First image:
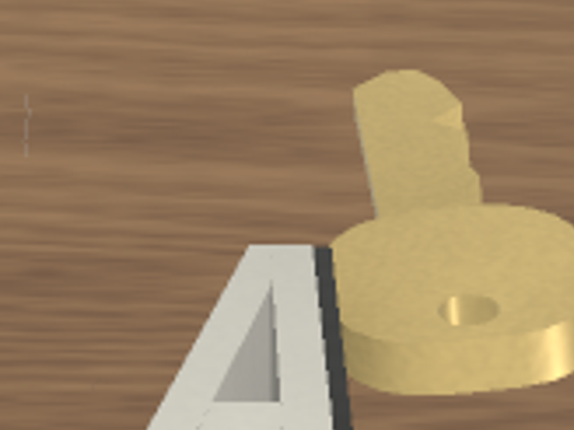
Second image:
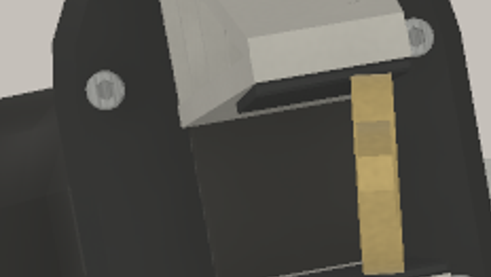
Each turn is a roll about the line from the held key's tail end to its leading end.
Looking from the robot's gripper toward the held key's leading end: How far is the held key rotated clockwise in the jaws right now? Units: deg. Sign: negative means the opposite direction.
-7
